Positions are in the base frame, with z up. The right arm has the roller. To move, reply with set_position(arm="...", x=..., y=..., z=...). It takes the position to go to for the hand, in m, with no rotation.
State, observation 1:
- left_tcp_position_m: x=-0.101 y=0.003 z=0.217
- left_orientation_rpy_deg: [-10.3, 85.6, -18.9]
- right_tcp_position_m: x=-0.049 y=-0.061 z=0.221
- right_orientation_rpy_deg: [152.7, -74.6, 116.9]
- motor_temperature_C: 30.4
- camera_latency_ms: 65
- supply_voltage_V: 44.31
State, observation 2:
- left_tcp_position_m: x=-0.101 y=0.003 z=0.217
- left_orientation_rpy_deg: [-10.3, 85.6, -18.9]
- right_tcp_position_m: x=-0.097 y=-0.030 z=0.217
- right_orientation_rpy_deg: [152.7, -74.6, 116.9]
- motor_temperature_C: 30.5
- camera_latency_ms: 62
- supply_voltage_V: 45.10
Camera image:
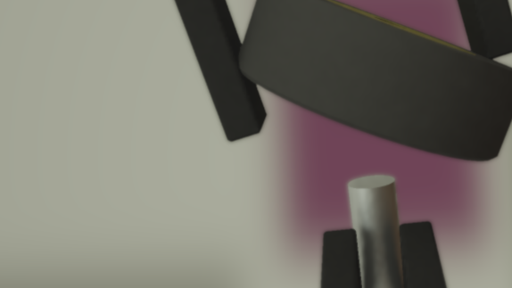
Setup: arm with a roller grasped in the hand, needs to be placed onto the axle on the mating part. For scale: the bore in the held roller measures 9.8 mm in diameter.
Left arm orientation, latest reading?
[-10.3, 85.6, -18.9]
